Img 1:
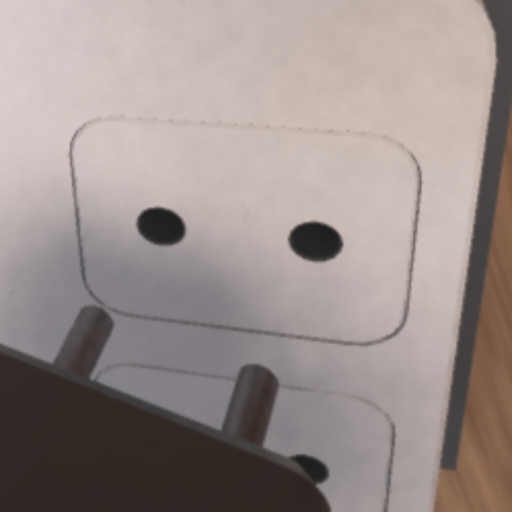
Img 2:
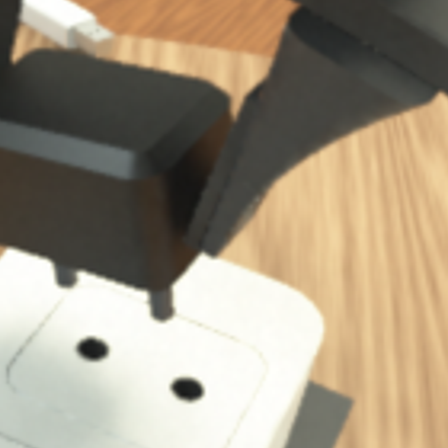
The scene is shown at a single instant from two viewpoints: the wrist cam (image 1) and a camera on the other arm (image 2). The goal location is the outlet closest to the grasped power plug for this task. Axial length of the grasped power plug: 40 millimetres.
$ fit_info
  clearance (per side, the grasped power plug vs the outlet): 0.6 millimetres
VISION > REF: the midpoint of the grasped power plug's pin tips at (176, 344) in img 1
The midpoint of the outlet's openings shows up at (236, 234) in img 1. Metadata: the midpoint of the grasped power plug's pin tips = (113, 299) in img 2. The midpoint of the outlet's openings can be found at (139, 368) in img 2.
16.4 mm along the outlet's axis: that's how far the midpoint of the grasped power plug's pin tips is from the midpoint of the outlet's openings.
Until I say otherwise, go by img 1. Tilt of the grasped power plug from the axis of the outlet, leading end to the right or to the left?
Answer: Right

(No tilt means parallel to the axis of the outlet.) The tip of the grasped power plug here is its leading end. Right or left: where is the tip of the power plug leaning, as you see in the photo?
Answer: right

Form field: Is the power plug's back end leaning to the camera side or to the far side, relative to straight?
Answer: The back end leans 5° to the far side.

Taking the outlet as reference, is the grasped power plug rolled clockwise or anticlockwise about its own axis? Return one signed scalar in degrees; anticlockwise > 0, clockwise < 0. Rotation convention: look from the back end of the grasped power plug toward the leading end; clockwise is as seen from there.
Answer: -6

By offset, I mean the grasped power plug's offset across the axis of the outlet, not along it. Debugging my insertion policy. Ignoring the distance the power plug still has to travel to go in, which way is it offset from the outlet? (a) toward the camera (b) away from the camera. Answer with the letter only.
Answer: b
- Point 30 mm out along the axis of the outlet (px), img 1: (215, 441)
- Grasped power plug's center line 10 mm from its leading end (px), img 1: (147, 418)
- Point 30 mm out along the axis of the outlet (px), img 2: (159, 240)
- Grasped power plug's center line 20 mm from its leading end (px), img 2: (100, 203)
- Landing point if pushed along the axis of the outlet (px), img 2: (105, 365)
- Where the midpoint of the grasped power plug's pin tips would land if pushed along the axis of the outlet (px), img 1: (192, 245)
